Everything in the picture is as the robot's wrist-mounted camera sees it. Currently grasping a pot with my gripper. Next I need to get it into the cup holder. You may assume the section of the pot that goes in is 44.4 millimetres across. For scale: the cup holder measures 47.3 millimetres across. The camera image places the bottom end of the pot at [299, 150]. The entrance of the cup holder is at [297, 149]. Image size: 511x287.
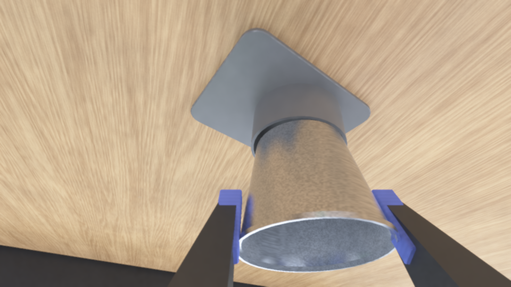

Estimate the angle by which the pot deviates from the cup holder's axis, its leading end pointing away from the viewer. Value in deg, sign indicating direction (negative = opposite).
1
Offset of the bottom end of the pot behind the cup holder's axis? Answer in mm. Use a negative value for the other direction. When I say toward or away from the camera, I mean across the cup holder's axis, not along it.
-2.4
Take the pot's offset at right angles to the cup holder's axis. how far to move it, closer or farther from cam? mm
farther, 2.4 mm
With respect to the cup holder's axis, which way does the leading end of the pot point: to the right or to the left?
left
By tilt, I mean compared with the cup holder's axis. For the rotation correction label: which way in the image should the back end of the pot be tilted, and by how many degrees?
Left, 5°
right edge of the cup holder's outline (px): [344, 147]
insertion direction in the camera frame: [0.08, -0.78, 0.62]
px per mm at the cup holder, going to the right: 1.9
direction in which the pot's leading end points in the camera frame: [0.00, -0.77, 0.64]
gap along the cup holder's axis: 2.4 mm
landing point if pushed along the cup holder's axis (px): [298, 146]
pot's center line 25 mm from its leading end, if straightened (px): [300, 193]
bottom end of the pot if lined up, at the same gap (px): [297, 153]
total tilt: 5°
